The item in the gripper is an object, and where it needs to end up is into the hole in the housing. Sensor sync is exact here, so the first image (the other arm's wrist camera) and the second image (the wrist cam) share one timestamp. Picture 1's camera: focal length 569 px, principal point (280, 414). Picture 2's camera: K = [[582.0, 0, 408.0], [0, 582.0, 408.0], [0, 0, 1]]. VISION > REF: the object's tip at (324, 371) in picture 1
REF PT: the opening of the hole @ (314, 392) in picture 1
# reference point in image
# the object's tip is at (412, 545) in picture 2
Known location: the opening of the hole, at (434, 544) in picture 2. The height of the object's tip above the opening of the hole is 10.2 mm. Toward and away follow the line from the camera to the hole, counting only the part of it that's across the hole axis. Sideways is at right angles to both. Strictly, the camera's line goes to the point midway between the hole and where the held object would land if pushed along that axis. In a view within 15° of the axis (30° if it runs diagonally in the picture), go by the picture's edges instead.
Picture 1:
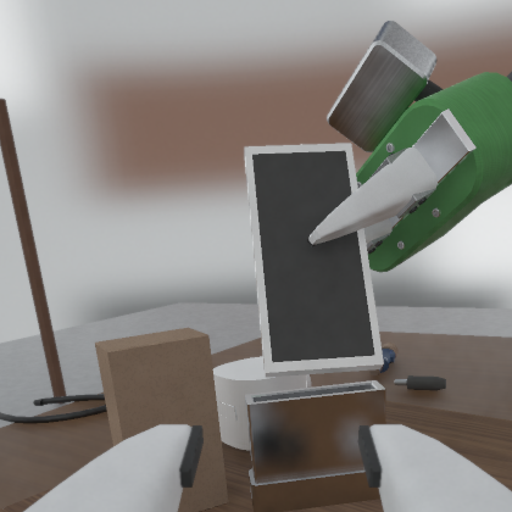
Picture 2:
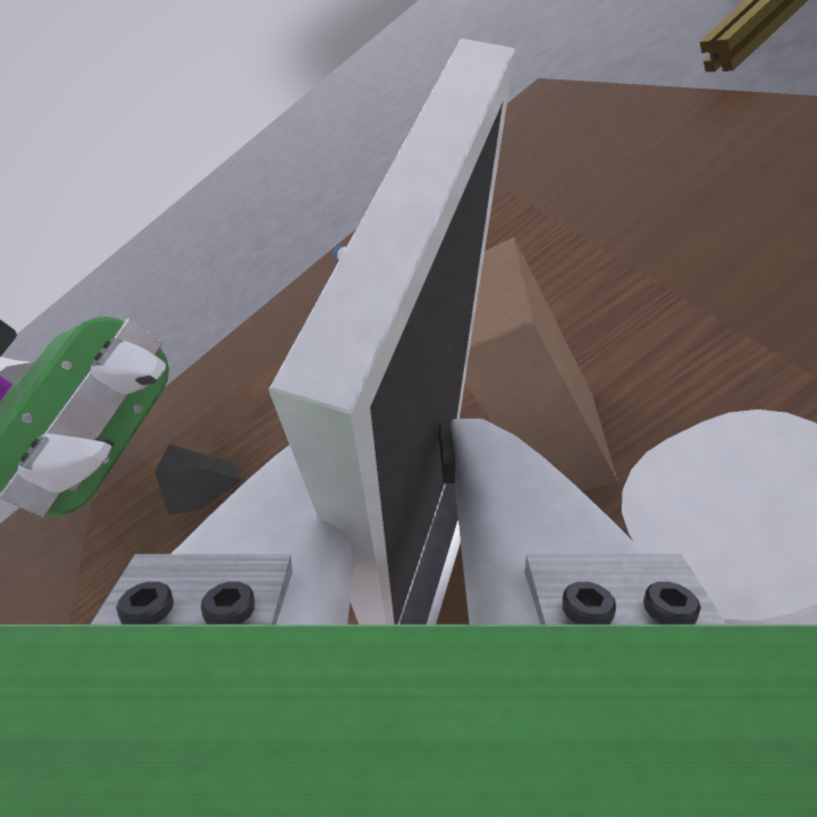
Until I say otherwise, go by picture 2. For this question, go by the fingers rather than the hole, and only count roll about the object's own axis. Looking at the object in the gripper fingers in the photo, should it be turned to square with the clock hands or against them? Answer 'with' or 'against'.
against

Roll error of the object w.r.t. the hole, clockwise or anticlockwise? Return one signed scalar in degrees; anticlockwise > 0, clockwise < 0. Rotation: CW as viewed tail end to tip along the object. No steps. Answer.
-1

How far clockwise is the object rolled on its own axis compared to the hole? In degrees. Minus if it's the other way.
1

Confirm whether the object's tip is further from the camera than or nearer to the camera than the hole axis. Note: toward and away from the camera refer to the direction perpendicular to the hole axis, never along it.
nearer

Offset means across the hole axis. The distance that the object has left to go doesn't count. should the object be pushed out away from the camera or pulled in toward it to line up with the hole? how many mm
pushed out away from the camera, 2.5 mm

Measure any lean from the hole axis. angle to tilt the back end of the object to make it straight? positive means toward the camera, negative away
-30°

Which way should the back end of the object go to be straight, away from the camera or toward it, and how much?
Away from the camera, 30 degrees.

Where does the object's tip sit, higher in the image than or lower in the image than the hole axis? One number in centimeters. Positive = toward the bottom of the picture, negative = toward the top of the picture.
0.49

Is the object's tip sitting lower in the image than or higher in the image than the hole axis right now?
lower
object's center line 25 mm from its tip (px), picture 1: (318, 324)
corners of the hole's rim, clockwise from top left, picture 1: (252, 395), (370, 382), (376, 388), (254, 401)
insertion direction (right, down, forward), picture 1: [0.08, 0.94, 0.32]
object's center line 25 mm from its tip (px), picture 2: (412, 516)
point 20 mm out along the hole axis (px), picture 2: (402, 513)
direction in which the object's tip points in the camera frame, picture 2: [0.00, 0.51, 0.86]
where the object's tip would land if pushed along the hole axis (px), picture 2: (428, 560)
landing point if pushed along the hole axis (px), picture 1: (325, 390)
